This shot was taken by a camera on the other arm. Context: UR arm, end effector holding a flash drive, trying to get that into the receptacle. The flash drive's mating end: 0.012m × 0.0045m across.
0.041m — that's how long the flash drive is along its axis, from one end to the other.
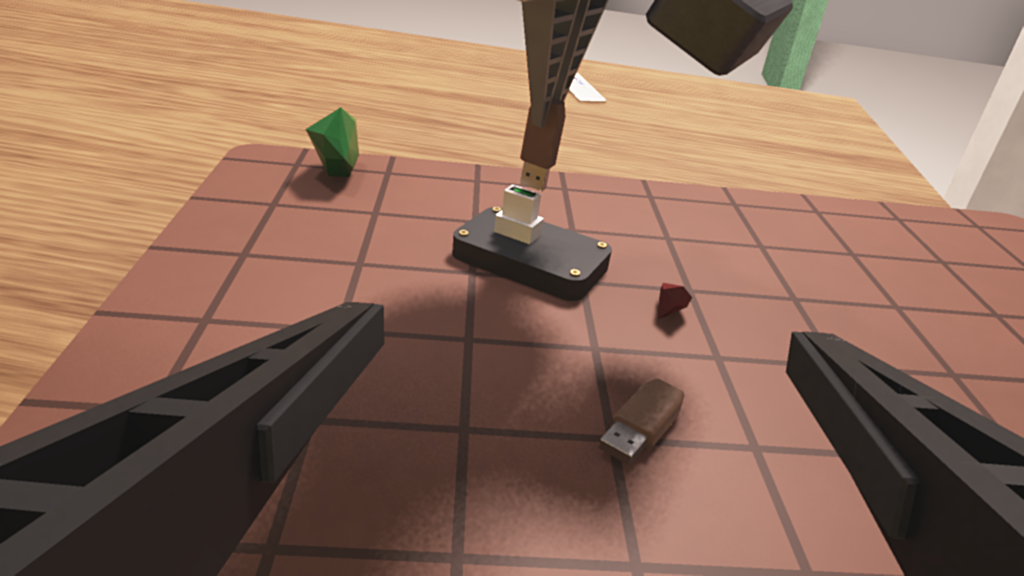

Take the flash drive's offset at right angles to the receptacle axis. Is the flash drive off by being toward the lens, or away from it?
Away from the lens, 2 mm.

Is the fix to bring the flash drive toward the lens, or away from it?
Toward the lens, 2 mm.

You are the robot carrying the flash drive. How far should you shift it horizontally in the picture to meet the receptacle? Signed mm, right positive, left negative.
-4 mm

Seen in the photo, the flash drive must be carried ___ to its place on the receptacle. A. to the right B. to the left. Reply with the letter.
B

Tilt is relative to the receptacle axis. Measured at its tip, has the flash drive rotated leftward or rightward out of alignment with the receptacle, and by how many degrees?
Leftward, 3°

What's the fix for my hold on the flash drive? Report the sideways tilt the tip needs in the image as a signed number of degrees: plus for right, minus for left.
3°

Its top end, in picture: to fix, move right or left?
left
